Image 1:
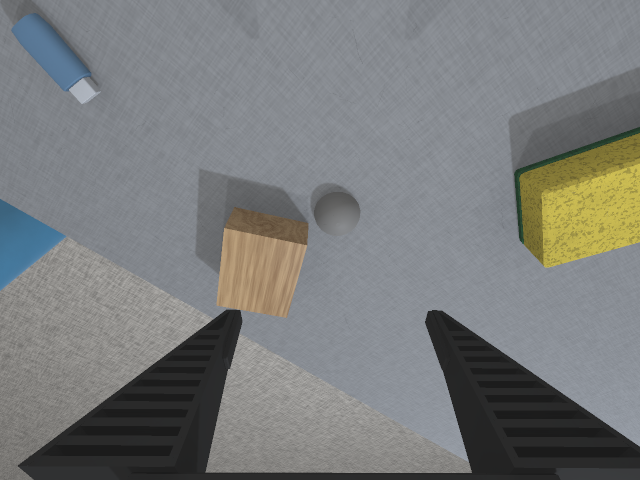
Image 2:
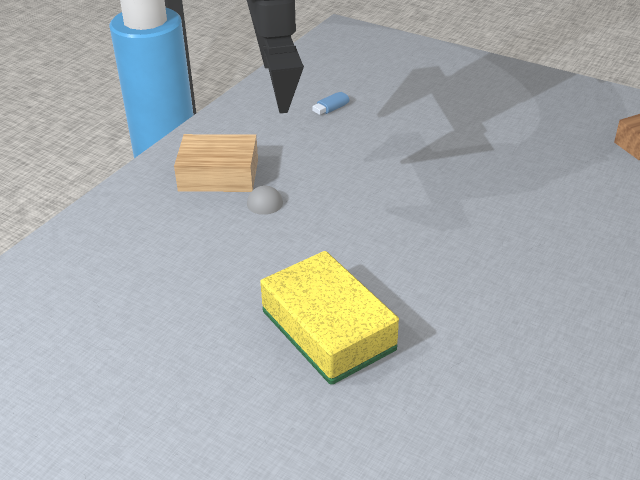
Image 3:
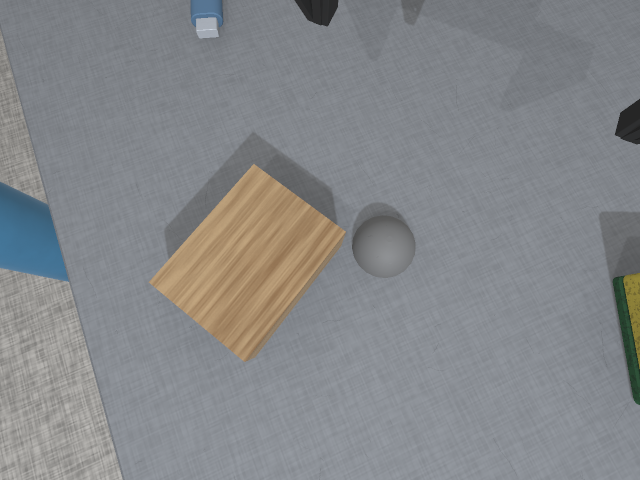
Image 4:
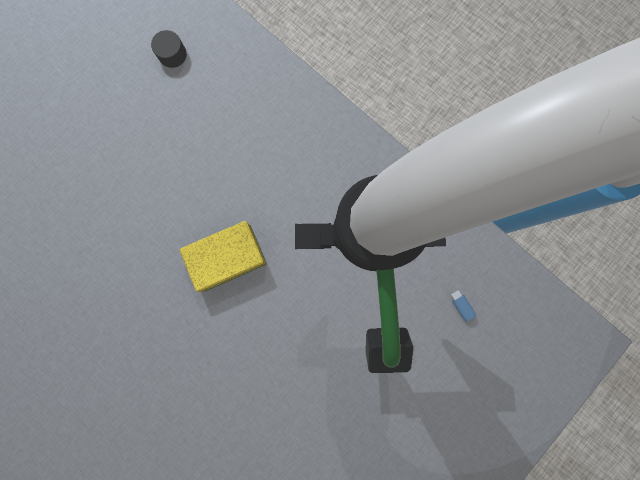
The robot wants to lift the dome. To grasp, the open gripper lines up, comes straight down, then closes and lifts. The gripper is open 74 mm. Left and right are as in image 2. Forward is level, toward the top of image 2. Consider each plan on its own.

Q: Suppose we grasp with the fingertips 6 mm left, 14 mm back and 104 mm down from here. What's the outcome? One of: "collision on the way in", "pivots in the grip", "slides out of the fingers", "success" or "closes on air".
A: slides out of the fingers

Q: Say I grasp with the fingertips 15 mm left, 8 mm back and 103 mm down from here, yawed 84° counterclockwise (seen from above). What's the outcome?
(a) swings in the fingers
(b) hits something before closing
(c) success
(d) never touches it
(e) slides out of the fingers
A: e

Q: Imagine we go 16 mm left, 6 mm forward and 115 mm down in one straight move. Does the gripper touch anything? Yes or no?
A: Yes
